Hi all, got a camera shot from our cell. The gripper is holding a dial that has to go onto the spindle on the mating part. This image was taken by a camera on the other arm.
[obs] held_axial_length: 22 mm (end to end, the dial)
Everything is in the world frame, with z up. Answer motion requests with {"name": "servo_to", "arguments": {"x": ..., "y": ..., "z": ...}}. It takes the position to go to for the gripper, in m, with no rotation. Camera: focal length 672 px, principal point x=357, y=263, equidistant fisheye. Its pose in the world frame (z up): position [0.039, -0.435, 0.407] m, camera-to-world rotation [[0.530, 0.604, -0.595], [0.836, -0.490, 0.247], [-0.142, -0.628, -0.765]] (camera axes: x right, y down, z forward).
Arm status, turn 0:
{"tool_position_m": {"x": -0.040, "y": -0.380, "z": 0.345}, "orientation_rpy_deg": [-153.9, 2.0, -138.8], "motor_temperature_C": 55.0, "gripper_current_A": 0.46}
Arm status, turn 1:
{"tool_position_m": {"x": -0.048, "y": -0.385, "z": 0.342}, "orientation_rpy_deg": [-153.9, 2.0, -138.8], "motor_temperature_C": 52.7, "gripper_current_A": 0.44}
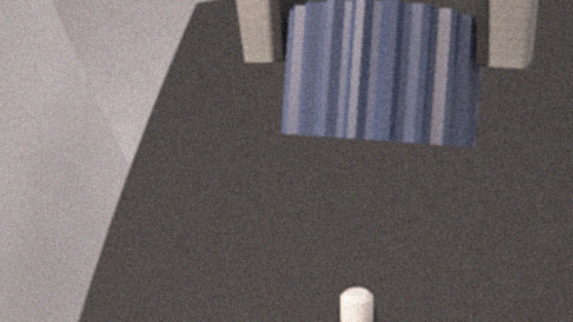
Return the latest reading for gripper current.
0.44 A
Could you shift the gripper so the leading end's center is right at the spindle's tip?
{"name": "servo_to", "arguments": {"x": -0.041, "y": -0.399, "z": 0.316}}
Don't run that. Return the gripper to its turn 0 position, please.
{"name": "servo_to", "arguments": {"x": -0.040, "y": -0.380, "z": 0.345}}
